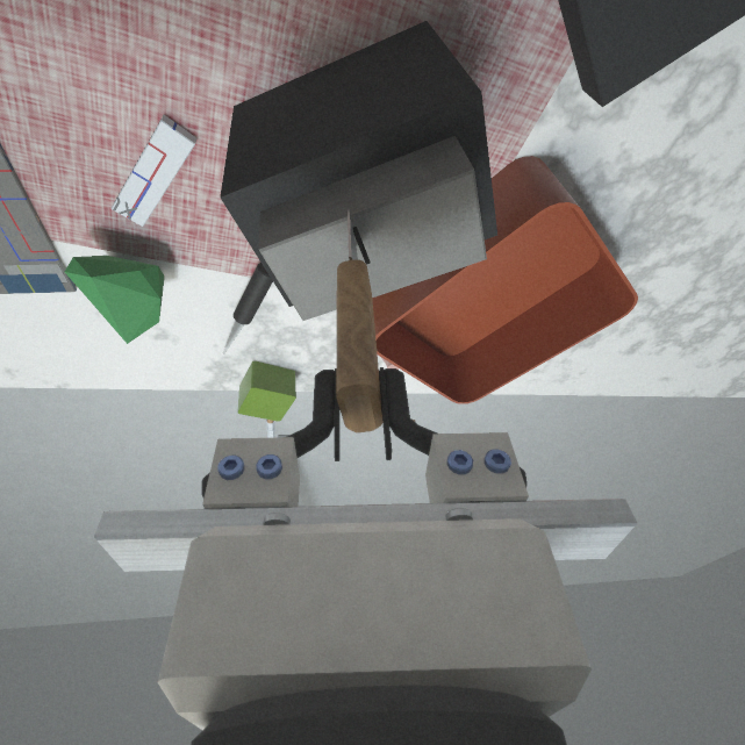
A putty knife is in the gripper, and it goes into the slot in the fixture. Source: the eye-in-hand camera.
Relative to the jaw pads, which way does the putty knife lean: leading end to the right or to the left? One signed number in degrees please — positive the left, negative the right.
0

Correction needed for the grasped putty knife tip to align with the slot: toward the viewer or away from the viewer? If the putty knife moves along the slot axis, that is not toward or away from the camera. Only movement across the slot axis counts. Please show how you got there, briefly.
Leading end at [352, 229], slot at [361, 246]
Gap along the axis ≈ 1.1 mm
Pushed straight in, it lands at [352, 228]
Its miss has a component of 19.7 px toward the viewer
Scale that way ≈ 2.05 px/mm
Offset = 19.7 / 2.05 = 9.6 mm
Answer: away

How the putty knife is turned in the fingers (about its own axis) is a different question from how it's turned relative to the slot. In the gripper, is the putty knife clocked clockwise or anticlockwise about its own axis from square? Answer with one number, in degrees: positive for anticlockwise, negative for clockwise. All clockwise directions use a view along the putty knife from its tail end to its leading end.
9

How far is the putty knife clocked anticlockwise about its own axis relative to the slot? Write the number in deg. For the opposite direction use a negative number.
-10

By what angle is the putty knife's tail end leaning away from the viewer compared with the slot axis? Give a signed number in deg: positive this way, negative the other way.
-6

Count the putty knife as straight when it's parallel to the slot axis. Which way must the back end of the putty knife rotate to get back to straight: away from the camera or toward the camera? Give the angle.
Away from the camera, 6°

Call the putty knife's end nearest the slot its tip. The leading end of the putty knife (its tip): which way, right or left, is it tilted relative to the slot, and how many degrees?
Right, 4°

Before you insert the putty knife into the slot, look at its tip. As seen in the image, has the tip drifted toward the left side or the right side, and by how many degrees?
The right side, 4 degrees

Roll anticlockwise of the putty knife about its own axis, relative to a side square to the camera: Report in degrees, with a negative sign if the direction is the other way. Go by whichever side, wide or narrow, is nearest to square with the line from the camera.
7
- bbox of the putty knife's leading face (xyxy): [347, 208, 356, 249]
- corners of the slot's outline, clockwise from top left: [351, 228], [356, 226], [370, 263], [366, 264]
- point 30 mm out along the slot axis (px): [370, 292]
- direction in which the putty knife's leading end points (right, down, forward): [-0.02, -0.70, 0.71]
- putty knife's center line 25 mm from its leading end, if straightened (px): [359, 267]
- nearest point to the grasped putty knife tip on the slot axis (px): [361, 247]
